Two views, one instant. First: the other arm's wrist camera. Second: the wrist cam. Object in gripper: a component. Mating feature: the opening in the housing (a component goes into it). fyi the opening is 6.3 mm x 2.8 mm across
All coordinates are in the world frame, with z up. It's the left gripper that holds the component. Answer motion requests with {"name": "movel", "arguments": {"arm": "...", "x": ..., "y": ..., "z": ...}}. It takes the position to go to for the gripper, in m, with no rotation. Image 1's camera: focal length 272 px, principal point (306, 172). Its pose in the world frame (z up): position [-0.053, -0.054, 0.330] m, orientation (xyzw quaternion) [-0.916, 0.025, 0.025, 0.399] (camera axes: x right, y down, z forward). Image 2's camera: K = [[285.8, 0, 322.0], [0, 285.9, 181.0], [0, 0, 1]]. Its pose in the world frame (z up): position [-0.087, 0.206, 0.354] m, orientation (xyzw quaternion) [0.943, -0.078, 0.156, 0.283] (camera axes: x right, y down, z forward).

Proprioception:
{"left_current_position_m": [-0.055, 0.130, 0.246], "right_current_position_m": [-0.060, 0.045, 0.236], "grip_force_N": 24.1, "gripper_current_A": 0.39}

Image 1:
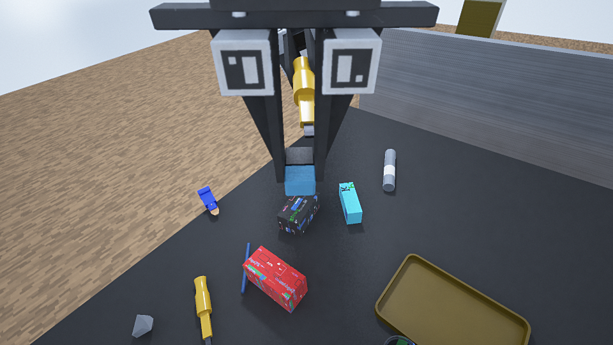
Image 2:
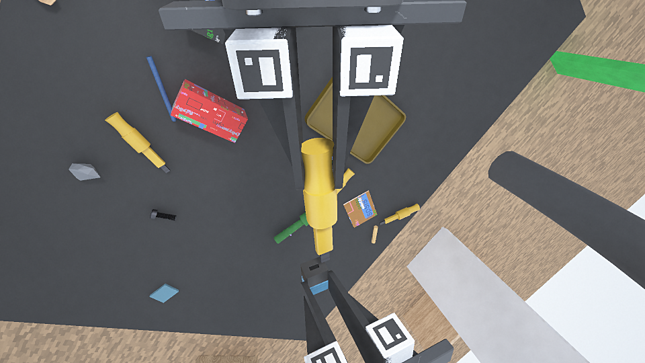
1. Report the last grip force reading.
24.1 N
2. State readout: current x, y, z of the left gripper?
[-0.055, 0.130, 0.246]
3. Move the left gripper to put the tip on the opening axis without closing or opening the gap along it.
{"name": "movel", "arguments": {"arm": "left", "x": -0.061, "y": 0.130, "z": 0.242}}
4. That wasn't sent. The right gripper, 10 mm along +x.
{"name": "movel", "arguments": {"arm": "right", "x": -0.050, "y": 0.045, "z": 0.236}}
